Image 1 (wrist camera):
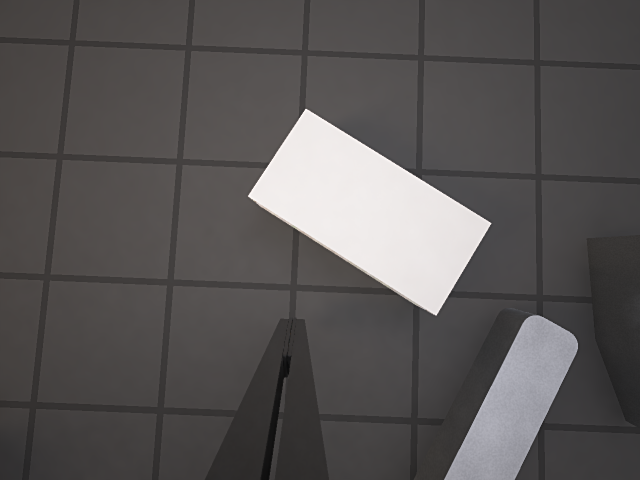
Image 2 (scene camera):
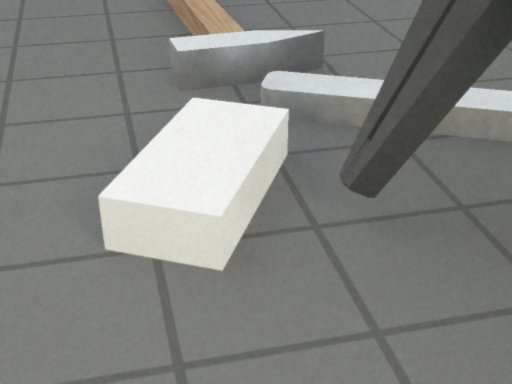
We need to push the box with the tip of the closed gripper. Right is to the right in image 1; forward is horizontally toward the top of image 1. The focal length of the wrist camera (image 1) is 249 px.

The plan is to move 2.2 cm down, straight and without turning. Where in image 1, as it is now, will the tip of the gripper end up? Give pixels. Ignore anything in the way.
(297, 314)

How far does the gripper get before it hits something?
About 1.0 cm
